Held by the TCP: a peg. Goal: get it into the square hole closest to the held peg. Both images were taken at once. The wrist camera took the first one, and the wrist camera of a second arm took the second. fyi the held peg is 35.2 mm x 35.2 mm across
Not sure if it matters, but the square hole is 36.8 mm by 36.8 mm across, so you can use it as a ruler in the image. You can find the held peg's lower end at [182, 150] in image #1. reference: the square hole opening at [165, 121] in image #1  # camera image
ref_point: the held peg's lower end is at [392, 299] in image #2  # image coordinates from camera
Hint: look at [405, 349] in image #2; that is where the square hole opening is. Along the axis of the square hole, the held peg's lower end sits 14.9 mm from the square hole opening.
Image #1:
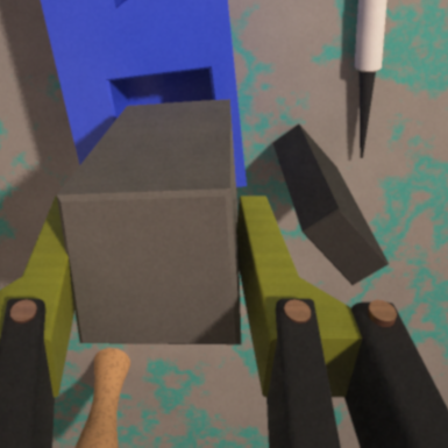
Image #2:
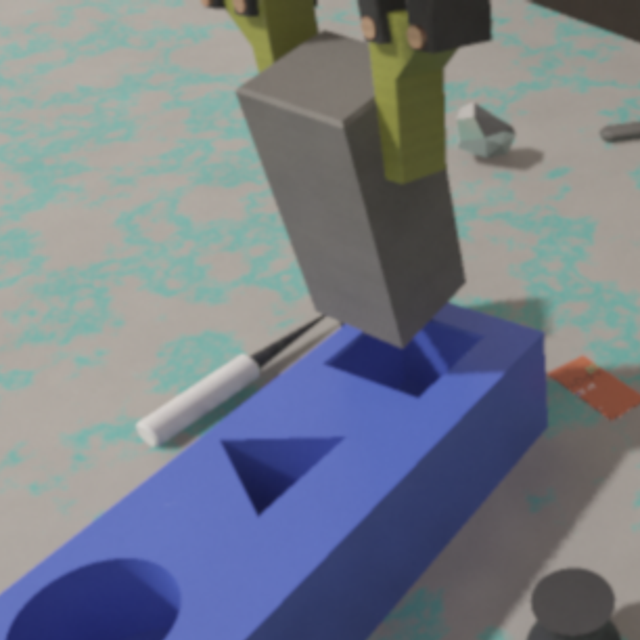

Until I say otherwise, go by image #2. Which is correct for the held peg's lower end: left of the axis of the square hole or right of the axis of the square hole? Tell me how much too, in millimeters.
1.0 mm left

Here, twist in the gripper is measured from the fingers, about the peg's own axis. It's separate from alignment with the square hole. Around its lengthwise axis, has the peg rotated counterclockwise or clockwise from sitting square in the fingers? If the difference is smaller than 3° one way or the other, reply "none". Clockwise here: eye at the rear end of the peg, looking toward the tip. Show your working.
Across its tip, its midline runs from [361, 330] to [422, 270]
Square in the fingers, that would run from [357, 328] to [426, 272]
So it's rolled about 6° counterclockwise
Answer: Counterclockwise

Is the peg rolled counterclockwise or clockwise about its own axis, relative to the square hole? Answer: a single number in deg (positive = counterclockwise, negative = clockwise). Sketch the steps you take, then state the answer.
Across its tip, its midline runs from [361, 330] to [422, 270]
Matched to the square hole, that would run from [362, 330] to [420, 270]
So it's rolled about 2° clockwise
Answer: -2

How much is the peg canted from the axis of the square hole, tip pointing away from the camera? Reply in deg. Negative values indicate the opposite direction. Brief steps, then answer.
If it were straight, the peg would be seen about 59° from end-on
It's seen about 50° from end-on
Its rear end leans 59 - 50 = 9° closer to the camera, so its tip points farther from the camera
Answer: 9

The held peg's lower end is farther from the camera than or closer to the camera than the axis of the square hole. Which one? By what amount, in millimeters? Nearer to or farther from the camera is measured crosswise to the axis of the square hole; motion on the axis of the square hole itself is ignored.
7.7 mm farther

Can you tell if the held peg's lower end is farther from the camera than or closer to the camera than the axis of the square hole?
Farther

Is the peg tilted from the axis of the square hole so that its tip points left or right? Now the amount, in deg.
3° right

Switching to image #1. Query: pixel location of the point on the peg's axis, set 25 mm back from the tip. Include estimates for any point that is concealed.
[175, 178]

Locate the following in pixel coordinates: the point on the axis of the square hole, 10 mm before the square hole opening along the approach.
[164, 133]

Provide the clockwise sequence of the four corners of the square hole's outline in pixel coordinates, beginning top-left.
[108, 81], [209, 69], [220, 159], [126, 169]

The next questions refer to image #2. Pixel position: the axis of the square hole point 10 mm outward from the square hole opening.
[400, 324]

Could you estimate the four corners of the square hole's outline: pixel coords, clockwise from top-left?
[326, 363], [393, 308], [481, 336], [418, 396]

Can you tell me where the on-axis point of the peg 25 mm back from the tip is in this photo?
[375, 235]

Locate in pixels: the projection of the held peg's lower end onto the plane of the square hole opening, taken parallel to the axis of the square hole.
[399, 337]

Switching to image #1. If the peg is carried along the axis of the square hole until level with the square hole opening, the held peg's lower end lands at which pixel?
[183, 132]
